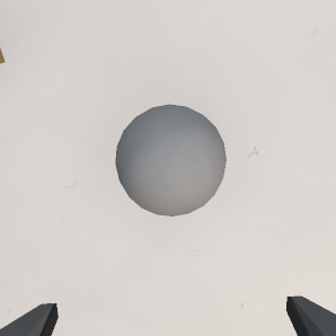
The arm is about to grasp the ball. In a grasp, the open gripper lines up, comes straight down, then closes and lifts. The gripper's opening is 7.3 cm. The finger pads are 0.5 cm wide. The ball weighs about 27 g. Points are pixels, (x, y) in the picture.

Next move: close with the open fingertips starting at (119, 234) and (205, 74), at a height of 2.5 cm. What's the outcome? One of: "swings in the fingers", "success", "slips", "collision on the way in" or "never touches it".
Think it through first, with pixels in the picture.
Way in: clear.
The fingers overlap it by 1.9 cm from their tips.
Width at the pads: 4.3 cm
Once gripped, the pads press on it about 10° from head-on.
Weight: about 27 g
Center of mass: (170, 161), 0.5 cm horizontally from the middle of where it's gripped
The pads can hold that.
Answer: success
